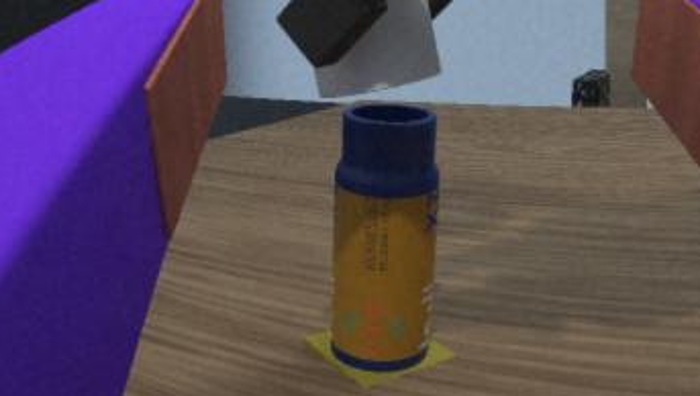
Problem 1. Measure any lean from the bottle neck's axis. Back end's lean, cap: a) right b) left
b
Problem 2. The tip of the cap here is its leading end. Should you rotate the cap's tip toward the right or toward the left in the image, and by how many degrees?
Toward the left, 13.9°
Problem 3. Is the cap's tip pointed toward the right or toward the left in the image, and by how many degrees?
Toward the right, 13.9°
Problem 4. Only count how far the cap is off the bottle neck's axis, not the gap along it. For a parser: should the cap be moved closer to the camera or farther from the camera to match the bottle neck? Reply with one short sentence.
It should be moved farther from the camera.
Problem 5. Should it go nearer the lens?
No
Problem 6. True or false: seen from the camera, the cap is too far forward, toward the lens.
True
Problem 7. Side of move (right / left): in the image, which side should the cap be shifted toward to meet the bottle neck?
Right
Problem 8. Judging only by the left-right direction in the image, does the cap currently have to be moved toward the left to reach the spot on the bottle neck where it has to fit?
No
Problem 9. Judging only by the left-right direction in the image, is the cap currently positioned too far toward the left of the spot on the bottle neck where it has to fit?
Yes
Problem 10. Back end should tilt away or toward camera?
toward
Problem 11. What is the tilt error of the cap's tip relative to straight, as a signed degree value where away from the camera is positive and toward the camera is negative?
-6.1°
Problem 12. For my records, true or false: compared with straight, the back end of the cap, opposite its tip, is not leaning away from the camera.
False
